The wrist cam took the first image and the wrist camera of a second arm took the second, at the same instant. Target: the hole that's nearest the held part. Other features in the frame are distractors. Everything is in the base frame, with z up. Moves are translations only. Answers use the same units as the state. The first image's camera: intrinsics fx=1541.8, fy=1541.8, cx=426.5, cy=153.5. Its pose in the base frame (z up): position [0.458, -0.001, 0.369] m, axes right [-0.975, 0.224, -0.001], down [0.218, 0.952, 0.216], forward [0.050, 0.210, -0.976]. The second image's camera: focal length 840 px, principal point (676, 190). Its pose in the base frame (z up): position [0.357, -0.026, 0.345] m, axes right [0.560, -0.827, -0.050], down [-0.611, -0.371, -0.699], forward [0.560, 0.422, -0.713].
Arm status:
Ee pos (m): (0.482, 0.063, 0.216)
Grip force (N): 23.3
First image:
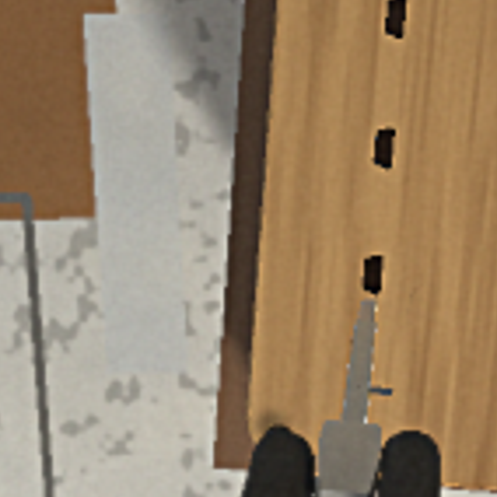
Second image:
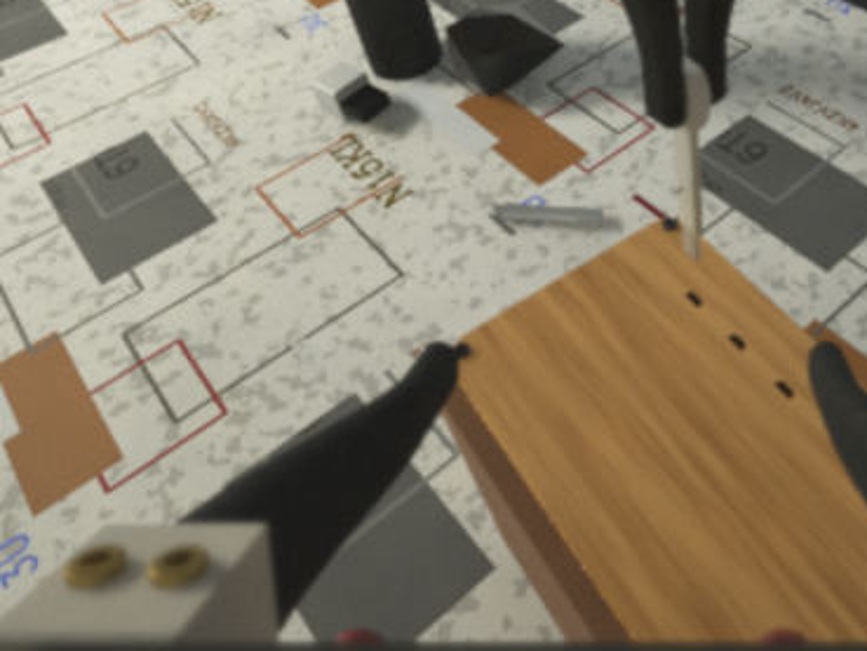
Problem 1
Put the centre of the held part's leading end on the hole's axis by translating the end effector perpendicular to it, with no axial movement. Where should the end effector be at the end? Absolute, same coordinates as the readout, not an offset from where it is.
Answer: (0.482, 0.063, 0.216)
